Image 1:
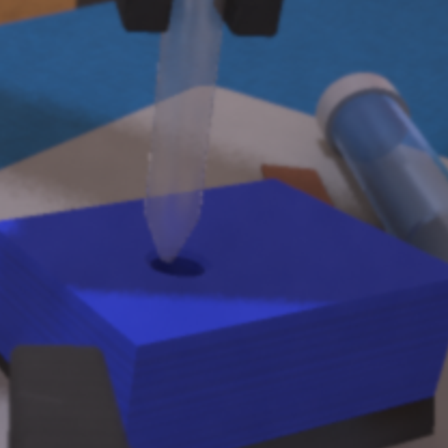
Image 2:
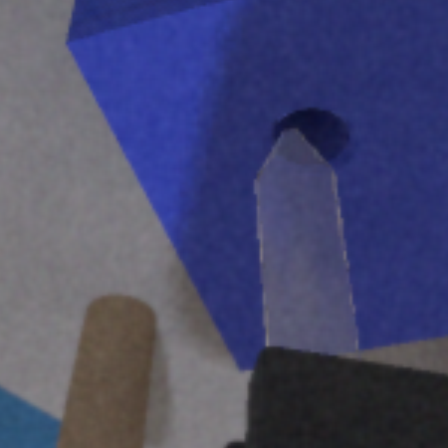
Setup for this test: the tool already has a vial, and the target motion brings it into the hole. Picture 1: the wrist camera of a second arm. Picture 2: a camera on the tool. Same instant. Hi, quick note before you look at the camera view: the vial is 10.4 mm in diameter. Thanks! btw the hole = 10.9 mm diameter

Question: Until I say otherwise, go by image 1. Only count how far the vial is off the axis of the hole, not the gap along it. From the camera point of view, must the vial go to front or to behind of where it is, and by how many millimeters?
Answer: To behind, 4.1 mm

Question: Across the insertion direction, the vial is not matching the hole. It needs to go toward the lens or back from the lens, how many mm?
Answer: Back from the lens, 4.1 mm.

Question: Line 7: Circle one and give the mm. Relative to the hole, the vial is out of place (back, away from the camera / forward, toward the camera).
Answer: Forward, toward the camera, 4.1 mm

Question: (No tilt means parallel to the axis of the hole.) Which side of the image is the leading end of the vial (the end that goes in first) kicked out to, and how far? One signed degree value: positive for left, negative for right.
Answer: -2°

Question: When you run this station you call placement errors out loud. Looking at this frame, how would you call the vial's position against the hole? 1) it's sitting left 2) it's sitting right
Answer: 1

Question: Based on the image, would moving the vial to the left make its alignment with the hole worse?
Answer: Yes
